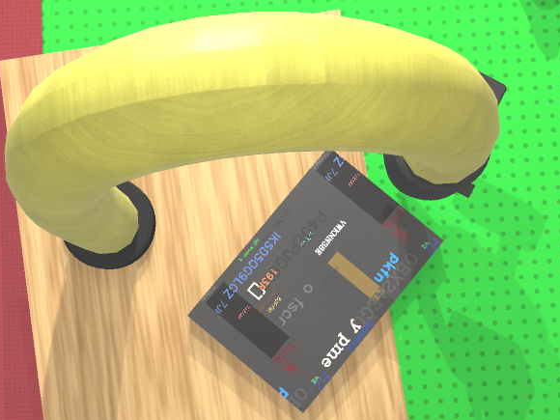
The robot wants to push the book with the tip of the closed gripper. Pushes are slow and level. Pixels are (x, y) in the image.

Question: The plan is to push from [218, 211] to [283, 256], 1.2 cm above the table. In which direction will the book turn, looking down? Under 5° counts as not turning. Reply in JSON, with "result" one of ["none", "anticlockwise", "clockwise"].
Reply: {"result": "none"}
